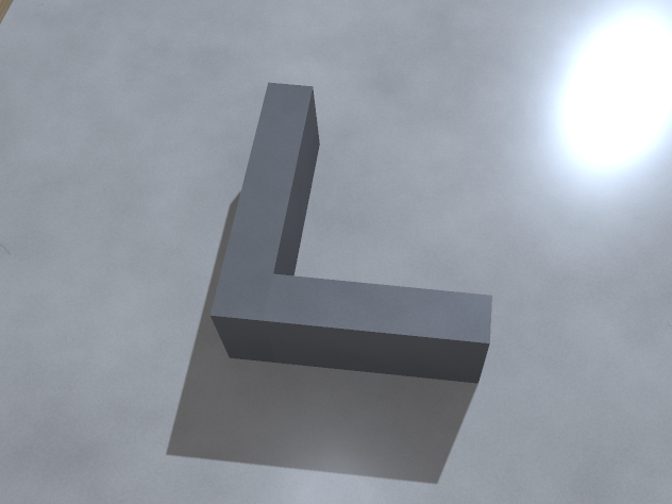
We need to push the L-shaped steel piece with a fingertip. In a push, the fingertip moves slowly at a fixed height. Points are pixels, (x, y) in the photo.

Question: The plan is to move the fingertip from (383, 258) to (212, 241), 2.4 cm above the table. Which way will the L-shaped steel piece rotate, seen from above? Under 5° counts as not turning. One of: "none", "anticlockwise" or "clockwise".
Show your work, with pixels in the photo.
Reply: In the photo, it goes mostly left.
The center of mass is at (315, 263). Projected to the push's height, it's at (313, 252).
The push's line passes through the center of mass.
Pushing left, through the center of mass, slides it with almost no turn.
Answer: none
